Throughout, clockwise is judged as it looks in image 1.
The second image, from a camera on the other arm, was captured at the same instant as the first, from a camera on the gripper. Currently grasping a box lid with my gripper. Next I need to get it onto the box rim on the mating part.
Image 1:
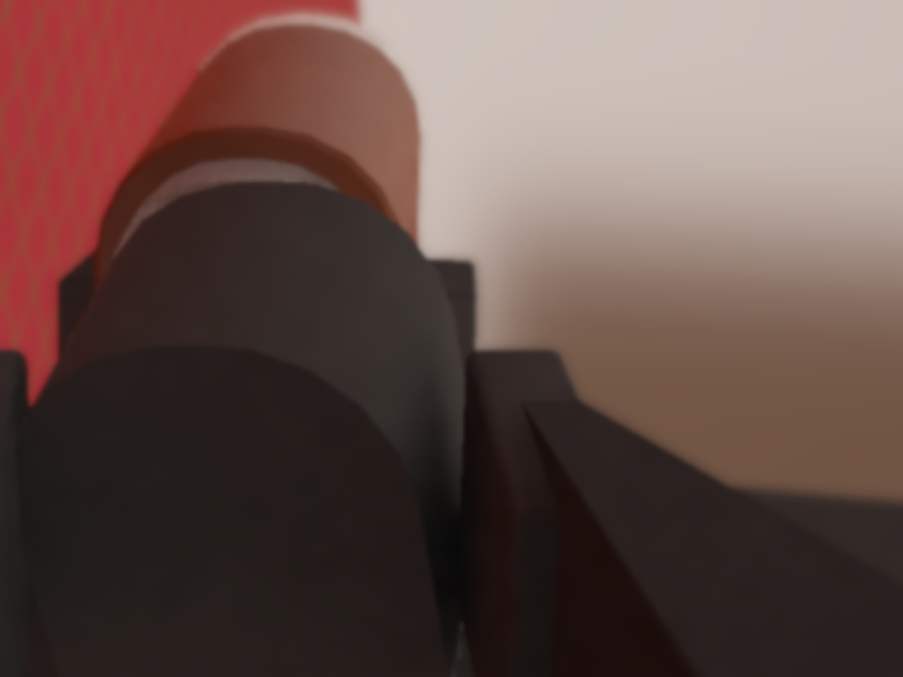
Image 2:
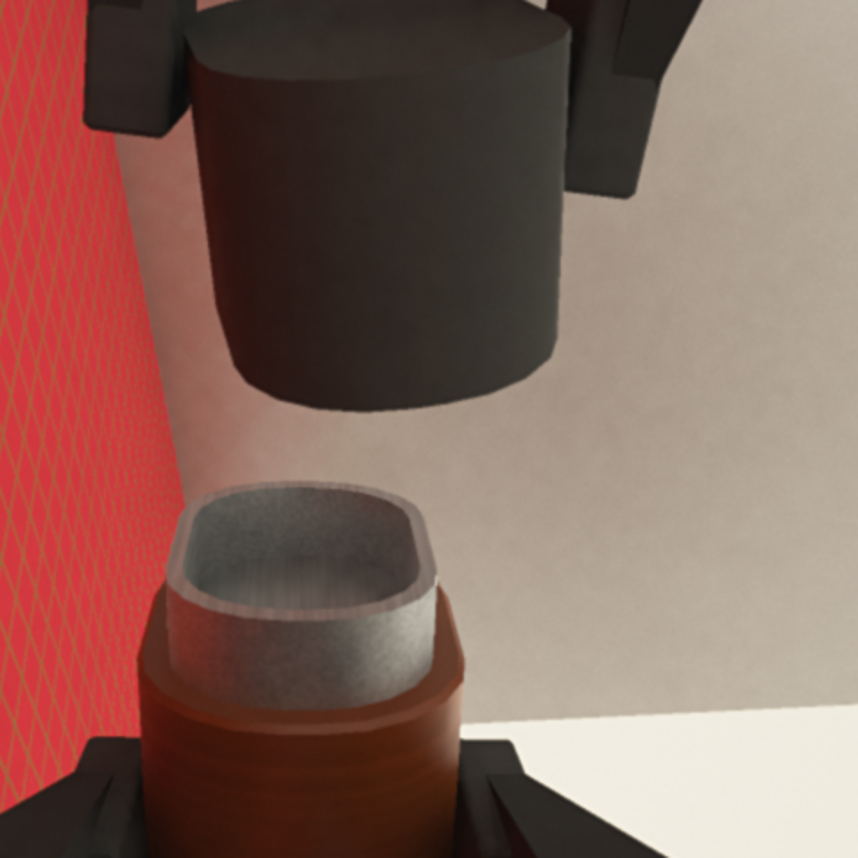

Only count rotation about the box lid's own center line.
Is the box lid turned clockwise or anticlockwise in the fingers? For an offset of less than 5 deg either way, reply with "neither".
anticlockwise
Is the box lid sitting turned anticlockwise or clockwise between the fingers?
anticlockwise
